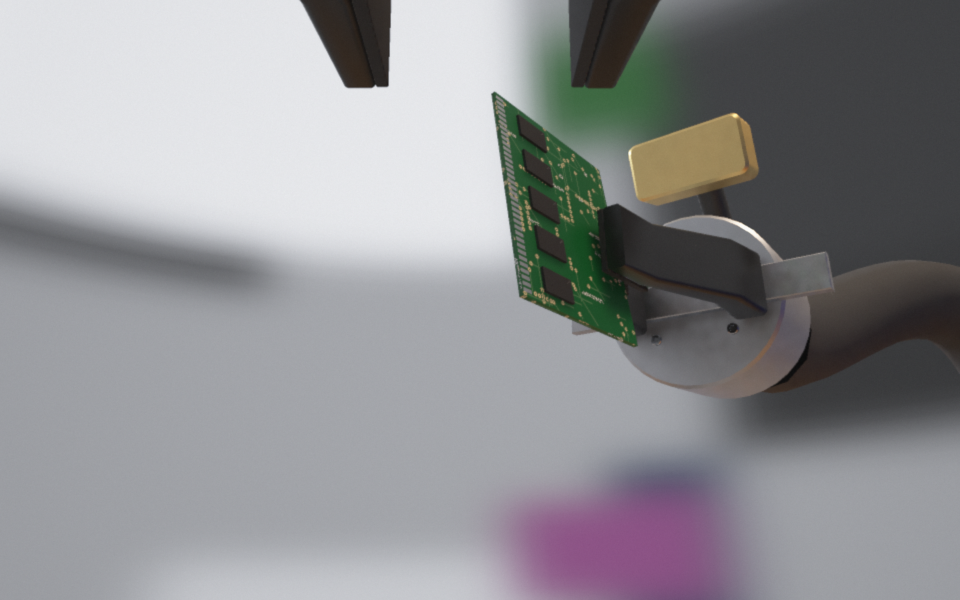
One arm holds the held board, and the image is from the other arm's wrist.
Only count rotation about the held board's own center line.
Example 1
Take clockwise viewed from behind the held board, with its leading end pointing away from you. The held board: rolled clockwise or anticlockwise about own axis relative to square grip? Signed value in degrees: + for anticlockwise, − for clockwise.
-10
